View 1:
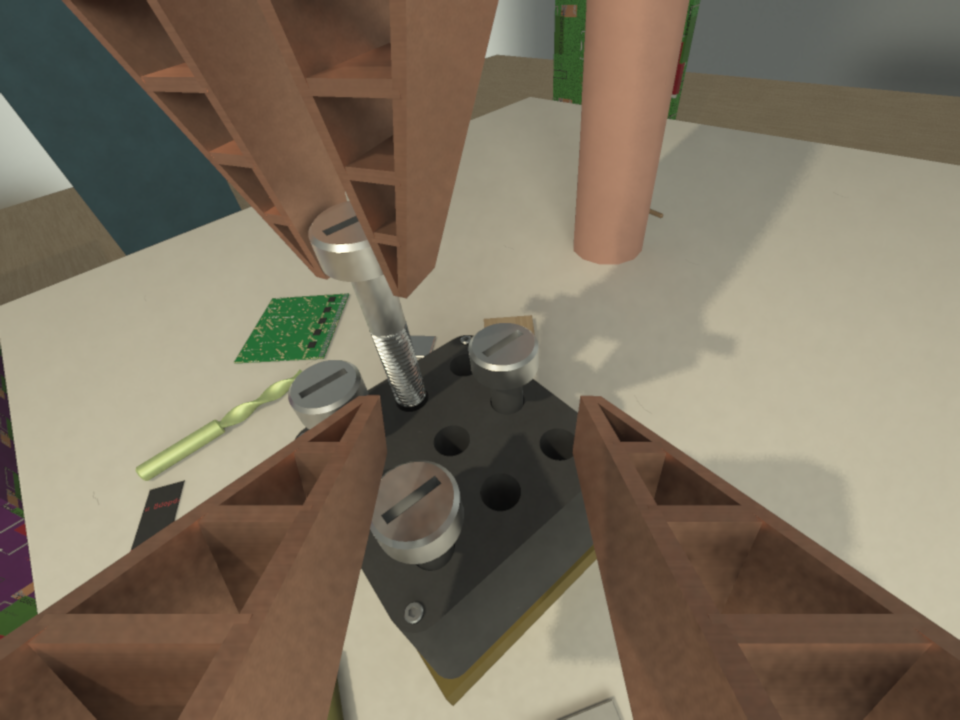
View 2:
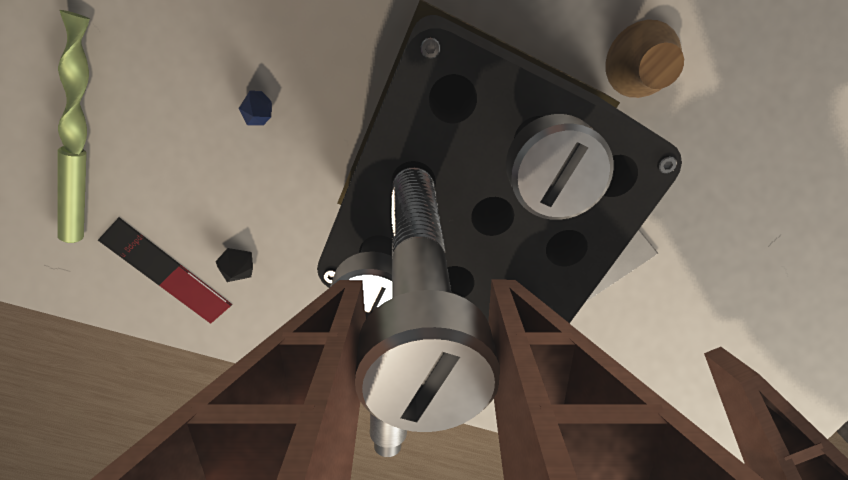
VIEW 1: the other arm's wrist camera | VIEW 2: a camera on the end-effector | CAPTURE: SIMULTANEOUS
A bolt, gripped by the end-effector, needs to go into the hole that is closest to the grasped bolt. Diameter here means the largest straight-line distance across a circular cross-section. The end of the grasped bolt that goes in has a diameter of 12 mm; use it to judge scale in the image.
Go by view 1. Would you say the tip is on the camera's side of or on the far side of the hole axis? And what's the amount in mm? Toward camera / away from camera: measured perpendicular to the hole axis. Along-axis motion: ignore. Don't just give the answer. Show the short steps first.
View 1: tip at (410, 394), hole at (412, 398)
View 2: tip at (413, 185), hole at (413, 182)
Let g be the gap along the axis, d the offset away from view 1's camera, and s the offset to the right in view 1
s ≈ 0.0 mm
In view 1 it looks 1.7 mm out along the axis: 0.67 g + 0.74 d = 1.7
In view 2 it looks 0.9 mm out along the axis: 0.36 g - 0.59 d - 0.72 s = 0.9
Solving: g = 2.5 mm, d = 0.0 mm
Answer: 0.0 mm
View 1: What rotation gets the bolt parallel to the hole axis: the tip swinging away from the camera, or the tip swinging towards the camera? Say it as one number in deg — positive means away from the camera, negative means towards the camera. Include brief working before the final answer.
If it were straight, the bolt would be seen about 43° from end-on
It's seen about 38° from end-on
Its rear end leans 43 - 38 = 5° towards the camera, so its tip points away from the camera
Answer: -5
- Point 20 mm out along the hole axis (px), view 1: (400, 362)
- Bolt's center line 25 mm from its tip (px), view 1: (396, 351)
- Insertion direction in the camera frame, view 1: [0.09, 0.71, 0.70]
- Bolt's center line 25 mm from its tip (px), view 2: (416, 229)
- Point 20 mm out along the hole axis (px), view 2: (411, 210)
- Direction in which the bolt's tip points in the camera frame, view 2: [-0.06, -0.52, 0.85]
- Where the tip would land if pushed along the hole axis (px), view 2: (413, 182)
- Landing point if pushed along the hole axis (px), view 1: (412, 398)
